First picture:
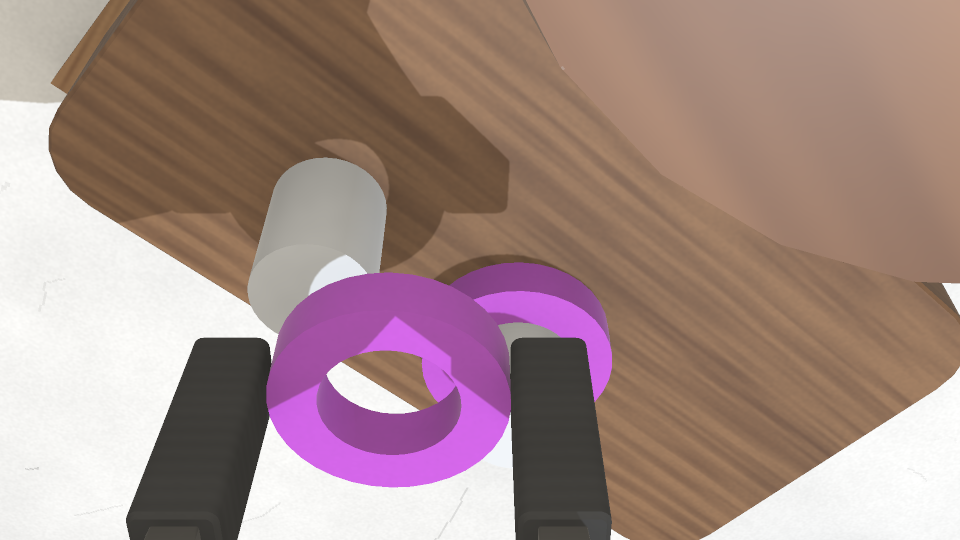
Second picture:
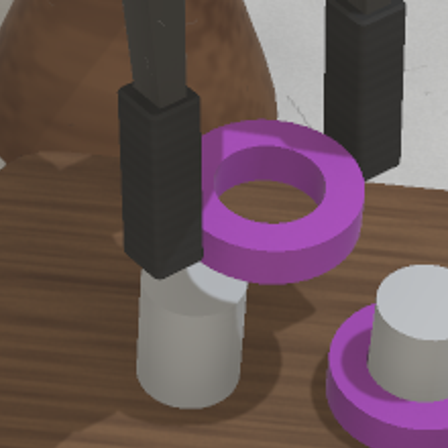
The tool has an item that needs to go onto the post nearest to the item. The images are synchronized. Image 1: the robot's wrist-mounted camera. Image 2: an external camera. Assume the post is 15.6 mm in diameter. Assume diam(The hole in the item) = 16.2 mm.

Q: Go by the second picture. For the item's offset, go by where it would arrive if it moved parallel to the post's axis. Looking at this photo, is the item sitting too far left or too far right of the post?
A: It's sitting too far right.

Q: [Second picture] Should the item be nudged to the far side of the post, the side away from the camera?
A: No
